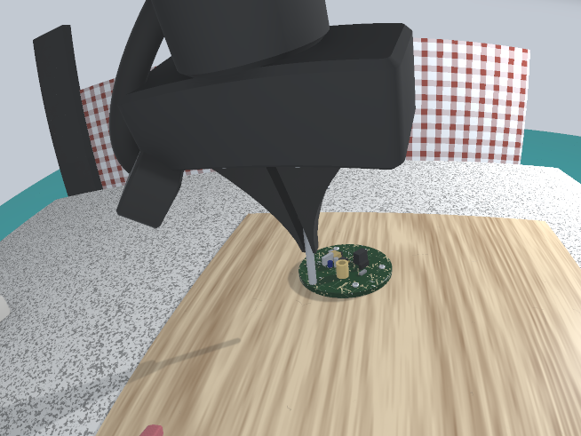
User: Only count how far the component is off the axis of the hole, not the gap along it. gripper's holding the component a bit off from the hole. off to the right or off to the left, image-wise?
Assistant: to the left

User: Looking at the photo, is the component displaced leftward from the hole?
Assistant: Yes

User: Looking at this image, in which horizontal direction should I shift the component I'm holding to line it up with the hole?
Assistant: To the right.

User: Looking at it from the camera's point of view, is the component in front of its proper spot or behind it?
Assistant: front

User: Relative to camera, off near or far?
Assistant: Near

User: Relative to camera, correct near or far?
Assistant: Far
